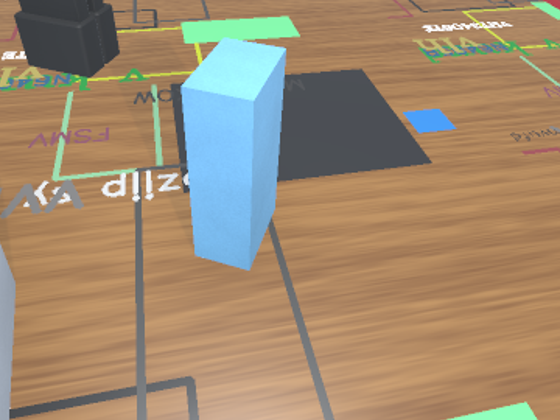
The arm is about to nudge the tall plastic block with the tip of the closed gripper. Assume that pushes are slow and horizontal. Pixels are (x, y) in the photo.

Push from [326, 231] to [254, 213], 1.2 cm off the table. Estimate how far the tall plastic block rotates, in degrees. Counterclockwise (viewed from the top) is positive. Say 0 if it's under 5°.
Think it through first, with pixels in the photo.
In the photo, it goes mostly left.
The center of mass is at [237, 159]. Projected to the push's height, it's at [237, 210].
The push's line passes through the center of mass.
Pushing left, through the center of mass, slides it with almost no turn.
Answer: 0
